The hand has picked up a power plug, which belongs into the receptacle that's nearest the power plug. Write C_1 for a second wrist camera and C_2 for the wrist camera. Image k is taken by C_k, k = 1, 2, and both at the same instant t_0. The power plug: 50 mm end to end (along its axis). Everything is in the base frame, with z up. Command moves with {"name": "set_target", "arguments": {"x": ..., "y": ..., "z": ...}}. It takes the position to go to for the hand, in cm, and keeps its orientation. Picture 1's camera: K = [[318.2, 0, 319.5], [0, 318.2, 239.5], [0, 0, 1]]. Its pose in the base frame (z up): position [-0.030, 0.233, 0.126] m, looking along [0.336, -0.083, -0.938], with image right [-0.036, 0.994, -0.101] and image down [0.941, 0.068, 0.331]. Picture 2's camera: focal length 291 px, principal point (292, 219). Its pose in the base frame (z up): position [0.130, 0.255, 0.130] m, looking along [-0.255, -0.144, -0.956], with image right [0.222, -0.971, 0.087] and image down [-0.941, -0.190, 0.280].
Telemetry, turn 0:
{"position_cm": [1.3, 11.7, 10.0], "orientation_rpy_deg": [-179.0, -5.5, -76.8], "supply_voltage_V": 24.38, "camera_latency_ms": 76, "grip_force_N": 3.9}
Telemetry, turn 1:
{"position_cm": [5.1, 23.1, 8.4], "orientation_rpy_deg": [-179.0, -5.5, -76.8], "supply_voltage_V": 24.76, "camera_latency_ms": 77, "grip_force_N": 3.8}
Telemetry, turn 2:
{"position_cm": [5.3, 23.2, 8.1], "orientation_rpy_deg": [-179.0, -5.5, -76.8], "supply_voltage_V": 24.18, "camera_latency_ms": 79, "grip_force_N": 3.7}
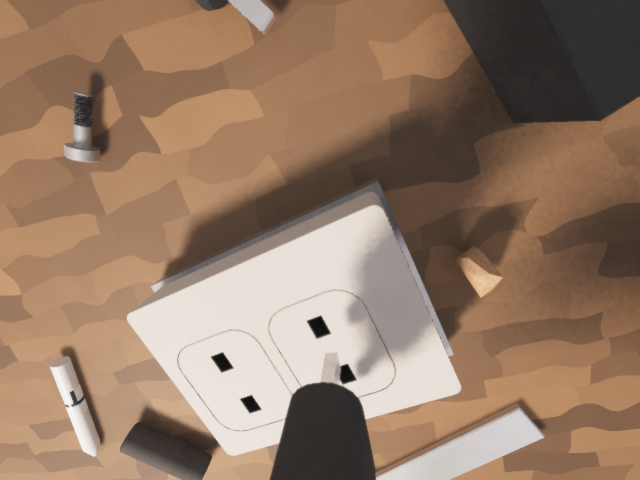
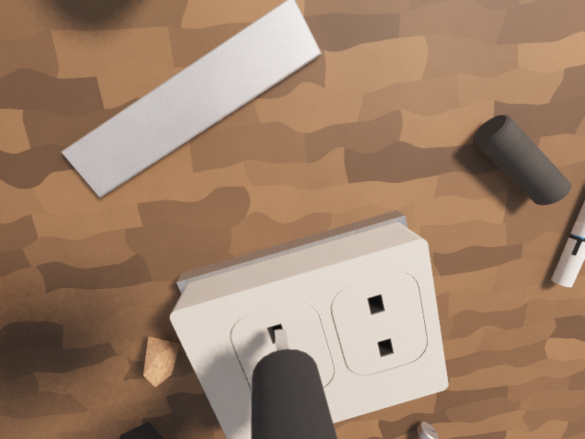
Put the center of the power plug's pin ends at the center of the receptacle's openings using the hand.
{"name": "set_target", "arguments": {"x": 4.8, "y": 22.9, "z": 7.1}}

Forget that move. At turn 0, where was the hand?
[1.3, 11.7, 10.0]

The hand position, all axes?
[5.3, 23.2, 8.1]

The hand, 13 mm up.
{"name": "set_target", "arguments": {"x": 5.3, "y": 23.2, "z": 9.4}}
